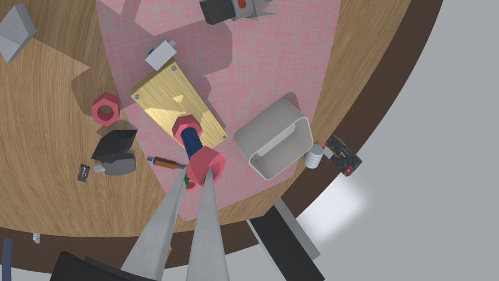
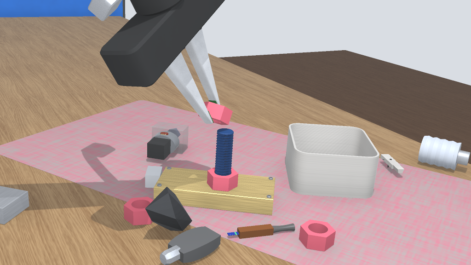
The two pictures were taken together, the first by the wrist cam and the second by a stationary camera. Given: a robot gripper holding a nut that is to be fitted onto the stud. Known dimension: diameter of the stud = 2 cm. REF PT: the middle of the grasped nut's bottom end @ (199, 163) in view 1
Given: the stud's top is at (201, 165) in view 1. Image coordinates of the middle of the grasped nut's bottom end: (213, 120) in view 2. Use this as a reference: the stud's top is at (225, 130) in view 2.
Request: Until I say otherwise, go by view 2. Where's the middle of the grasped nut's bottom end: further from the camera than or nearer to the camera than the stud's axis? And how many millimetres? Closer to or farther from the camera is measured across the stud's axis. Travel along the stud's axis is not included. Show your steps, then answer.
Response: View 2: leading end at (213, 120), stud at (225, 130)
View 1: leading end at (199, 163), stud at (201, 165)
Let g be the gap along the axis, d the offset away from view 2's camera, and s the offset to the right in view 2
s ≈ -14.8 mm
In view 2 it looks 11.3 mm out along the axis: 0.94 g + 0.34 d = 11.3
In view 1 it looks -1.0 mm across the axis (right is positive): 0.91 d + 0.42 s = -1.0
Solving: g = 9.9 mm, d = 5.7 mm
So: further, 5.7 mm
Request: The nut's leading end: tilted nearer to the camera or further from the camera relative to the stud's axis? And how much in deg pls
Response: nearer, 27°
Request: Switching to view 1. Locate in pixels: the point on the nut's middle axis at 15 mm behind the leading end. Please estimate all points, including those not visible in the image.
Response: (212, 171)
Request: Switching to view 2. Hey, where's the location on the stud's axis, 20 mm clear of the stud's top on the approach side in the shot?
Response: (226, 114)
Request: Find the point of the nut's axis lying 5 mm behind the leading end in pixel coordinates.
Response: (214, 116)
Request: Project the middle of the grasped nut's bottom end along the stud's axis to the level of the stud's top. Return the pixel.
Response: (212, 128)
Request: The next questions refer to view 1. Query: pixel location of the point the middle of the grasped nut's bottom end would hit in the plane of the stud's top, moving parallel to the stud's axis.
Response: (196, 156)
